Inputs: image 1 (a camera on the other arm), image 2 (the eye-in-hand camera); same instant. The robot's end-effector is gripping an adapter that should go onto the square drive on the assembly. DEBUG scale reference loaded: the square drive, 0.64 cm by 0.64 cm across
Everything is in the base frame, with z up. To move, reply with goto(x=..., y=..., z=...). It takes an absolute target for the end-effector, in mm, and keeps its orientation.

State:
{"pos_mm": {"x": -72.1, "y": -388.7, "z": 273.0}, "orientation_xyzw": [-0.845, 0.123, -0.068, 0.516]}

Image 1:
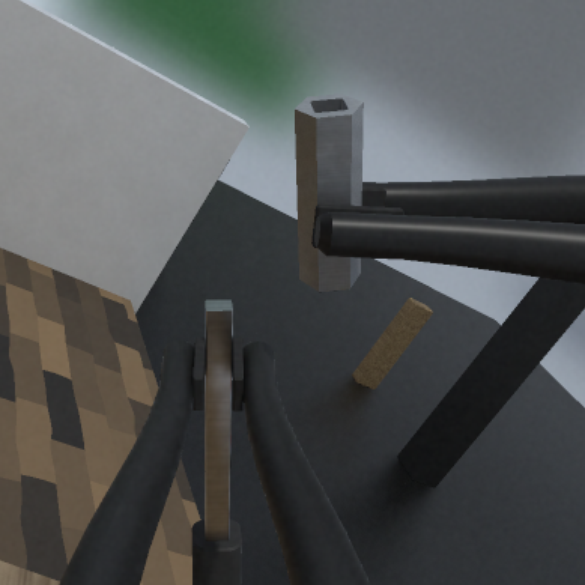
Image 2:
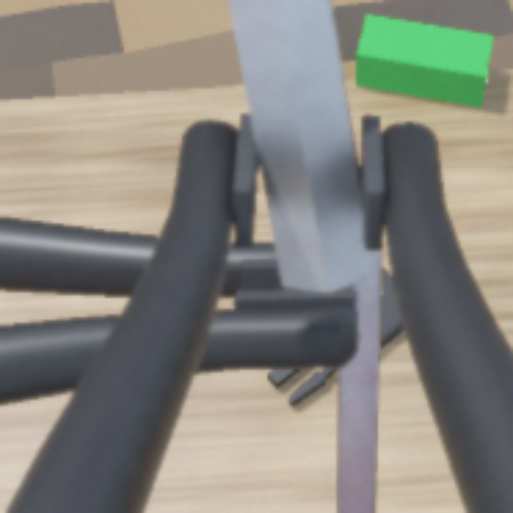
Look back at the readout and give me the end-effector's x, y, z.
{"x": -72.1, "y": -388.7, "z": 273.0}
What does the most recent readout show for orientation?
[-0.845, 0.123, -0.068, 0.516]
